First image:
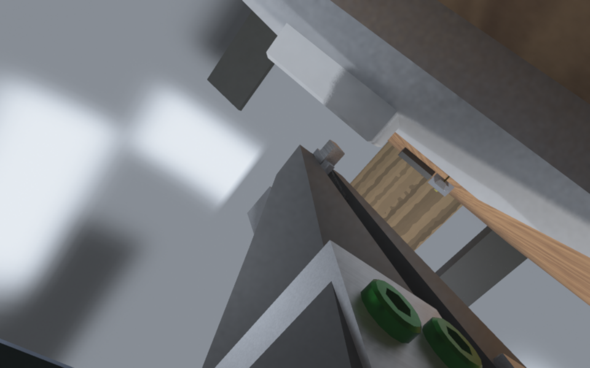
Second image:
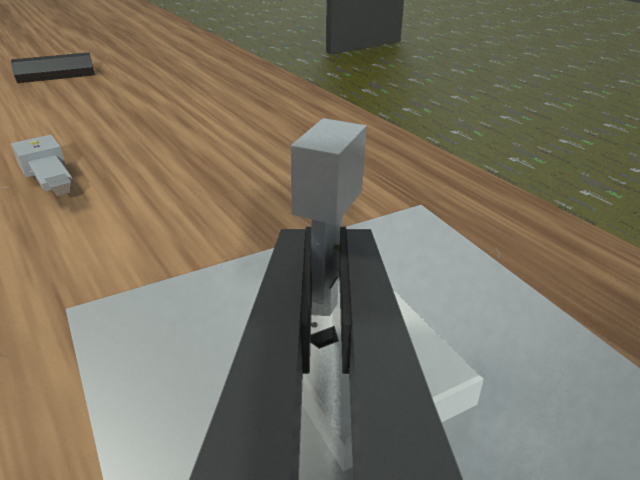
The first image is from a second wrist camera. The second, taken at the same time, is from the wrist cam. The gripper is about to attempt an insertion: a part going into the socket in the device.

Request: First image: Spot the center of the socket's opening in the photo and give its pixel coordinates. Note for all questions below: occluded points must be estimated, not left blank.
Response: (354, 127)
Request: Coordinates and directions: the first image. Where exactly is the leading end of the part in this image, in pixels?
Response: (336, 145)
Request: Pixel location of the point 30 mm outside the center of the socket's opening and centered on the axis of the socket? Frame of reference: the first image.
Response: (306, 184)
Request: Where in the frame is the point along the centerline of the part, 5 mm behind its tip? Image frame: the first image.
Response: (328, 154)
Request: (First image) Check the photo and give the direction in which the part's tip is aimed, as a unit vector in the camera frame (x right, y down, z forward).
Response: [0.63, -0.72, -0.30]
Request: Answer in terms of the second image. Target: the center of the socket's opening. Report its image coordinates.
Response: (323, 338)
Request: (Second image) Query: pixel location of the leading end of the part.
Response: (325, 308)
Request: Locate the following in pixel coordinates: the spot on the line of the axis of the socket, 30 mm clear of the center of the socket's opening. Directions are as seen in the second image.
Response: (324, 252)
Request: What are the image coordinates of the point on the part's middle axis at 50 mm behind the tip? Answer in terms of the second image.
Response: (330, 138)
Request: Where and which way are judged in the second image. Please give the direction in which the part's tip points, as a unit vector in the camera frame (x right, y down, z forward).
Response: [-0.02, 0.84, 0.55]
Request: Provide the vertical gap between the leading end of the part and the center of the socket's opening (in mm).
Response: 10 mm
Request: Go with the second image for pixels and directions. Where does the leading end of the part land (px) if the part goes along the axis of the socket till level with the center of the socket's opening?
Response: (324, 333)
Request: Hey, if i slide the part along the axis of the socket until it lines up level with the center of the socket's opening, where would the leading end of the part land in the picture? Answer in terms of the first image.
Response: (352, 126)
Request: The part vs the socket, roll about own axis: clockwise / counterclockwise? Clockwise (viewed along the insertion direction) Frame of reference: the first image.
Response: Counterclockwise
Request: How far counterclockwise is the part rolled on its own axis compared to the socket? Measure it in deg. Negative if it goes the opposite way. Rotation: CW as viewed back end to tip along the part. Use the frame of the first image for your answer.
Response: 39
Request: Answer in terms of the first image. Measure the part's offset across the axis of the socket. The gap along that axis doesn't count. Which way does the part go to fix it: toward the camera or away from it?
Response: Toward the camera, 2 mm.
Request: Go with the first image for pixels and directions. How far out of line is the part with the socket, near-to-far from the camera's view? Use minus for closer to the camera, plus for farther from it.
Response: +2 mm
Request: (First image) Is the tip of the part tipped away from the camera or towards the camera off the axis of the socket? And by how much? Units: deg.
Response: Towards, 1°
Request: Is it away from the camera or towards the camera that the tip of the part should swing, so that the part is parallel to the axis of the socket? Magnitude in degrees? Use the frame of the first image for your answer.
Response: Away, 1°
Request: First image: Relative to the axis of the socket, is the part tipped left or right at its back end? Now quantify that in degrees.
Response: Left, 1°
